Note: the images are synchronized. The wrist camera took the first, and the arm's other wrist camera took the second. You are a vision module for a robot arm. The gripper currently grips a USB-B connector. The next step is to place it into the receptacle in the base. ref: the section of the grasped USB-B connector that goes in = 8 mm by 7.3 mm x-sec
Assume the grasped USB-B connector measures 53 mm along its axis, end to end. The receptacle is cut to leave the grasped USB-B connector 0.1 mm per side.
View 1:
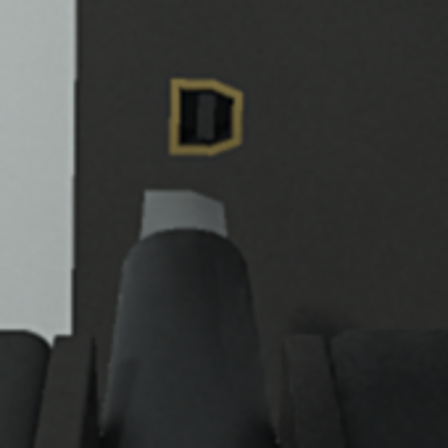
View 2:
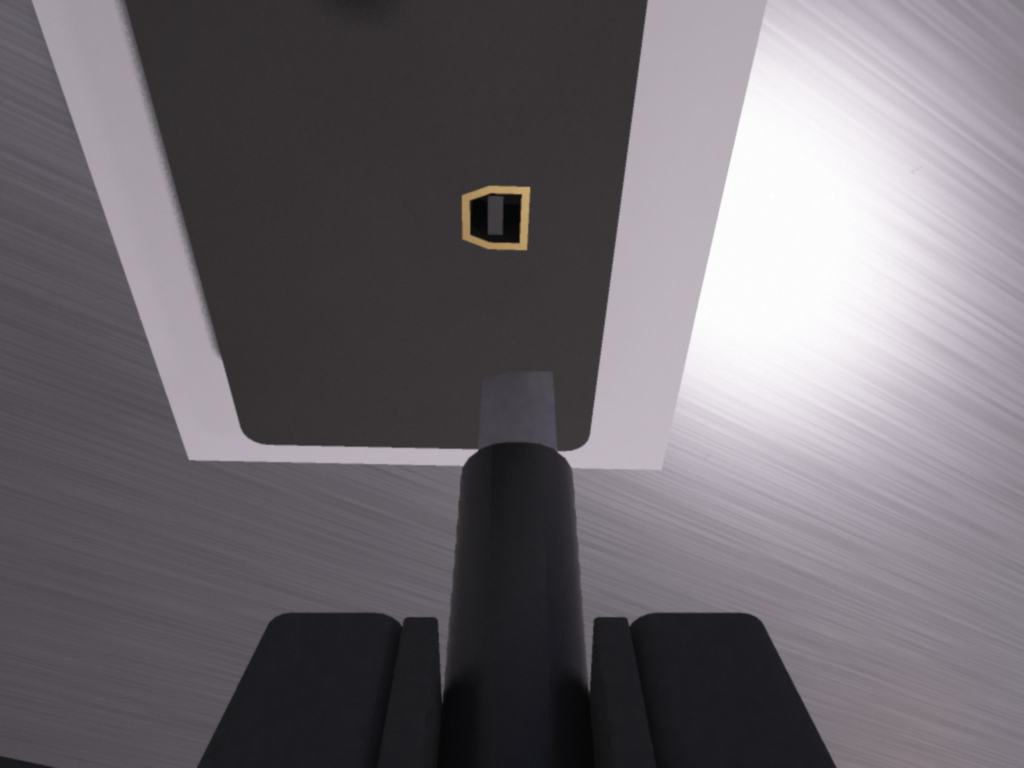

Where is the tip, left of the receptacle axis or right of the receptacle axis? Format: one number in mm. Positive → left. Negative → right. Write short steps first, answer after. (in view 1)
Tip at (184, 230), receptacle at (206, 117)
Gap along the axis ≈ 41.9 mm
Pushed straight in, it lands at (184, 131)
Its miss has a component of 22.0 px left
Scale that way ≈ 7.24 px/mm
Offset = 22.0 / 7.24 = 3.0 mm
Answer: 3.0
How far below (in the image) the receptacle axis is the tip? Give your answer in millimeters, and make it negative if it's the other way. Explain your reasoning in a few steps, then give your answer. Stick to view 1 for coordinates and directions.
Tip at (184, 230), receptacle at (206, 117)
Gap along the axis ≈ 41.9 mm
Pushed straight in, it lands at (184, 131)
Its miss has a component of 14.3 px down in the image
Scale that way ≈ 7.09 px/mm
Offset = 14.3 / 7.09 = 2.0 mm
Answer: 2.0
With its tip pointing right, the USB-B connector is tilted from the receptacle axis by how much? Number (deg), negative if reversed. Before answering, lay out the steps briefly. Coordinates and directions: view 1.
Tip at (184, 230)
30 mm back along its center line: (187, 405)
If it were straight, that would be at (184, 381)
The difference has a component of 3.3 px right
At about 15.41 px/mm, that's 3.3 / 15.41 = 0.2 mm
Its back end leans asin(0.2 / 30) = 0° that way
Answer: 0
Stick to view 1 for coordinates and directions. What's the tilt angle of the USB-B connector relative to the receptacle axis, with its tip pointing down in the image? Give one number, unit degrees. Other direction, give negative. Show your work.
Tip at (184, 230)
30 mm back along its center line: (187, 405)
If it were straight, that would be at (184, 381)
The difference has a component of 24.5 px down in the image
At about 14.47 px/mm, that's 24.5 / 14.47 = 1.7 mm
Its back end leans asin(1.7 / 30) = 3° that way, so its tip points up in the image
Answer: -3
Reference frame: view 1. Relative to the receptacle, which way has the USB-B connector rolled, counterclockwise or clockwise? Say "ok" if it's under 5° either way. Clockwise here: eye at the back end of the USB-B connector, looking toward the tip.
ok
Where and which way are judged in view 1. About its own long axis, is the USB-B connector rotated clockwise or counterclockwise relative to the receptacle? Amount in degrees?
Counterclockwise, 2°
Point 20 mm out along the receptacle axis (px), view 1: (209, 153)
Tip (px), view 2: (517, 400)
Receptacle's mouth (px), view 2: (495, 218)
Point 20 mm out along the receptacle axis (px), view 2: (492, 296)
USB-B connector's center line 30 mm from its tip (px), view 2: (516, 646)
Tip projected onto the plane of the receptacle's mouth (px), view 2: (515, 206)
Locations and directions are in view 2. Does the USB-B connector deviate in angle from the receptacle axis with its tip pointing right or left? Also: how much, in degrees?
0°
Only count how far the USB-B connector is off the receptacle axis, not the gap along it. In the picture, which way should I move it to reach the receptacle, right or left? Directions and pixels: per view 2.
left
